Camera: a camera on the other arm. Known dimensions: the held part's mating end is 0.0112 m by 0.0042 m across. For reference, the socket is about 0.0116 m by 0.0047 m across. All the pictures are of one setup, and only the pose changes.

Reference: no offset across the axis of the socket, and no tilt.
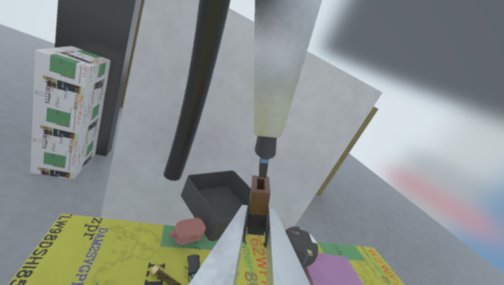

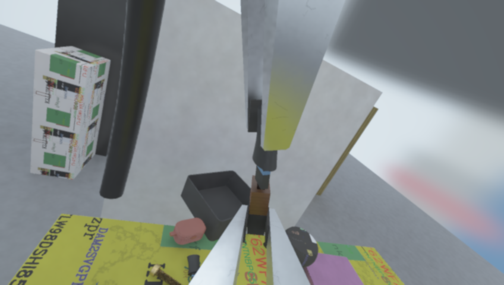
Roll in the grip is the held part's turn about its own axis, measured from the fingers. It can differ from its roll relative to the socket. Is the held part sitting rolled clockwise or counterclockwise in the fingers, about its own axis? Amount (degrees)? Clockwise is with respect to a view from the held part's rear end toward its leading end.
0°

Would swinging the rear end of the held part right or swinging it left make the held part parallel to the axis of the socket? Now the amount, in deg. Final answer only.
0°
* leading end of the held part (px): (261, 183)
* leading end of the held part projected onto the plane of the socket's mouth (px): (260, 187)

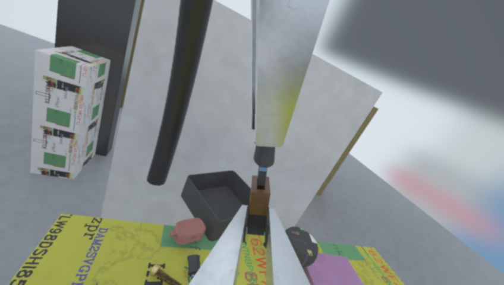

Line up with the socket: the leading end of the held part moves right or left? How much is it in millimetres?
0 mm

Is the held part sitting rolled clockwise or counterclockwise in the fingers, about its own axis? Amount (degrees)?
5° clockwise

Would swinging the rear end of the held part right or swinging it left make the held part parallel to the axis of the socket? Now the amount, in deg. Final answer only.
0°
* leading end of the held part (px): (261, 180)
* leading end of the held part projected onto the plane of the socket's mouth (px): (260, 183)

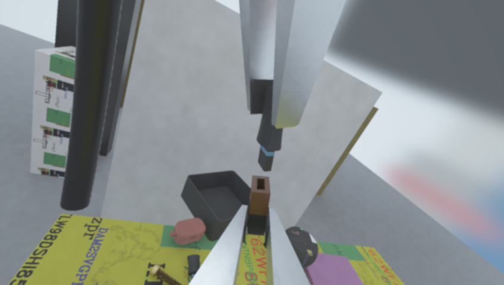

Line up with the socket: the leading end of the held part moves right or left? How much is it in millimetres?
1 mm left

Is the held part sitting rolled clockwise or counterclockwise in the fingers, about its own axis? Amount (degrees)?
11° clockwise

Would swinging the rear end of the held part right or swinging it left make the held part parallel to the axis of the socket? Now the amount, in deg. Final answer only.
2° left
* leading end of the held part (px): (264, 166)
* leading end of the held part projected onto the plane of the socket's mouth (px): (261, 185)

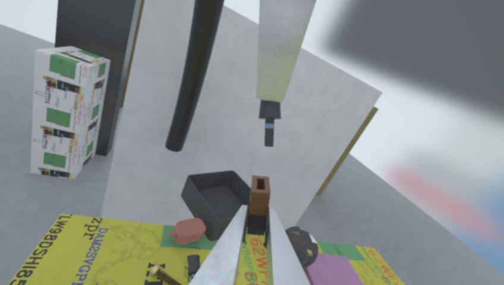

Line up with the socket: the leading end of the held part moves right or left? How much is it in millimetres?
1 mm left

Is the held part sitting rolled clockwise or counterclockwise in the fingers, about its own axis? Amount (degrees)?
0°

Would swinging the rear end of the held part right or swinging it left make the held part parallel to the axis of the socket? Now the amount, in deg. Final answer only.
6° right
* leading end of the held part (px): (268, 145)
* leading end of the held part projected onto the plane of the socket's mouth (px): (263, 185)

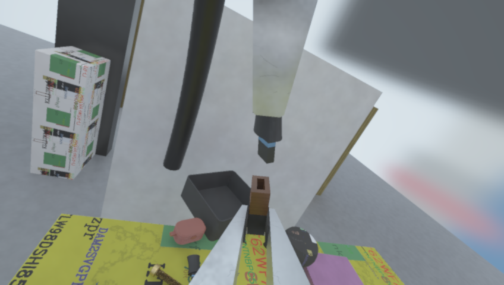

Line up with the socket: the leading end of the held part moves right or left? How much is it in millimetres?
1 mm left

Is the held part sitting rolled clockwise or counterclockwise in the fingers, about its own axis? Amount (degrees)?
25° counterclockwise

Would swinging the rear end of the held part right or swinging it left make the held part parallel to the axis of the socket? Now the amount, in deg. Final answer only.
3° right
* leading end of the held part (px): (265, 158)
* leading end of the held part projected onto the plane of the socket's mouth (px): (261, 188)

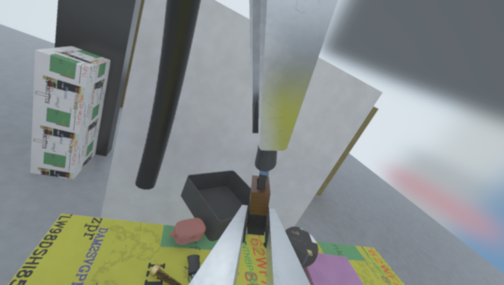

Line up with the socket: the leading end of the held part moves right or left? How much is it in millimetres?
1 mm left

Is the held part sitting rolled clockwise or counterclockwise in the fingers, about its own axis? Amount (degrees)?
20° clockwise

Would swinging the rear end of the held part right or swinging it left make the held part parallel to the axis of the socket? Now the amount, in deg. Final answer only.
0°
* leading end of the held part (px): (262, 184)
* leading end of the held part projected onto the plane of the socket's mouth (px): (262, 186)

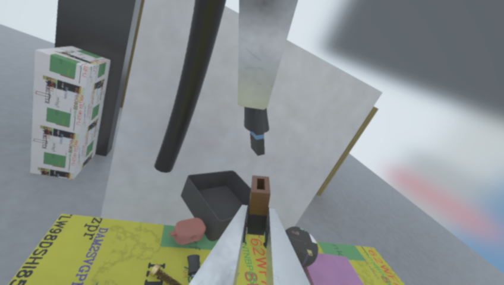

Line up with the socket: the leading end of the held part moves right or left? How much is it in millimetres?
4 mm right

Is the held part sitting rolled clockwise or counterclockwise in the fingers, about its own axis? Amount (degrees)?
20° counterclockwise

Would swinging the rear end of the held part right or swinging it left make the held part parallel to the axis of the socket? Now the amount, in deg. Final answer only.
9° right
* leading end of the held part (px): (257, 151)
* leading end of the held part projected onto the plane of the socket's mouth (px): (254, 183)
